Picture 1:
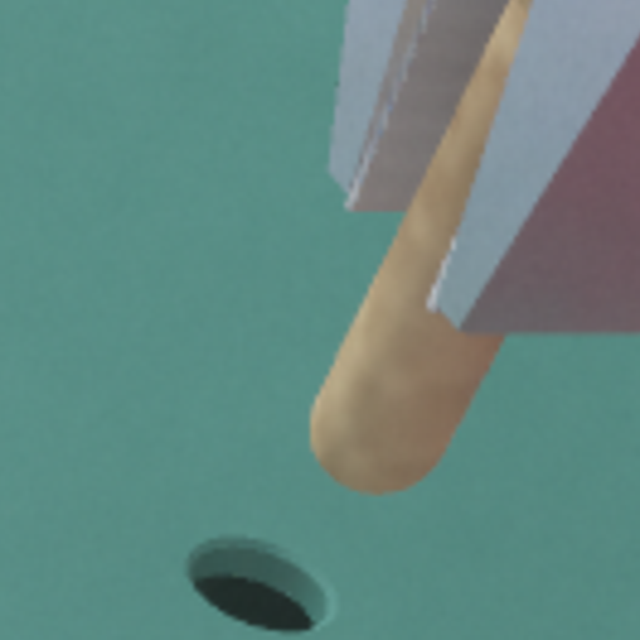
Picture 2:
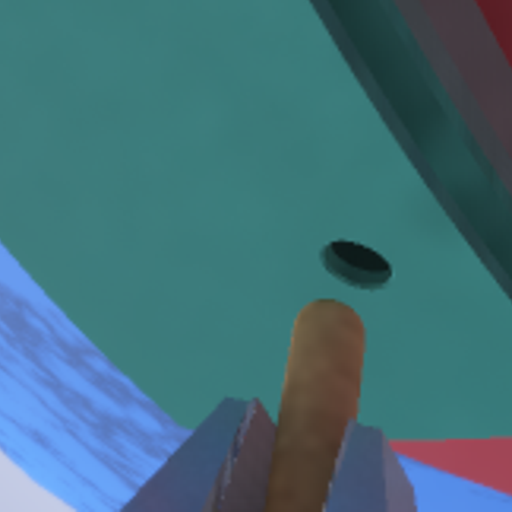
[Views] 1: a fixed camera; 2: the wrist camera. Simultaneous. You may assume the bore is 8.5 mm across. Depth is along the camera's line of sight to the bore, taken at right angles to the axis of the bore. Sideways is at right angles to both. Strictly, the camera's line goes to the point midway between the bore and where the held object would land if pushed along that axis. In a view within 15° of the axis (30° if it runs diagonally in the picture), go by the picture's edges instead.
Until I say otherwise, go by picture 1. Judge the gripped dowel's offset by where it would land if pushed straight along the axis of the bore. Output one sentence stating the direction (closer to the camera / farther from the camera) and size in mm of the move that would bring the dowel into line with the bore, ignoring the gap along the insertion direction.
Move it 1.5 mm closer to the camera.
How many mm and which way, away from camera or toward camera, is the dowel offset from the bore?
1.5 mm away from the camera.
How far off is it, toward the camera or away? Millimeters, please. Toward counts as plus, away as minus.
-1.5 mm
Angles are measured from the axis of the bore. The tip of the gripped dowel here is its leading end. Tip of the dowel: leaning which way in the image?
Left
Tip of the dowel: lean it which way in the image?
Right
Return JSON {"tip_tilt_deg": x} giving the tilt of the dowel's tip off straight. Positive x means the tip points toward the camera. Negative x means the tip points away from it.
{"tip_tilt_deg": -8}
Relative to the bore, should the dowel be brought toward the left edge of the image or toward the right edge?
It should be brought toward the left edge.
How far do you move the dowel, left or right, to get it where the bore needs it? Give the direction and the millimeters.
2.6 mm left
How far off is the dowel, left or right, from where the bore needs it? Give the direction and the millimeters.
2.6 mm right
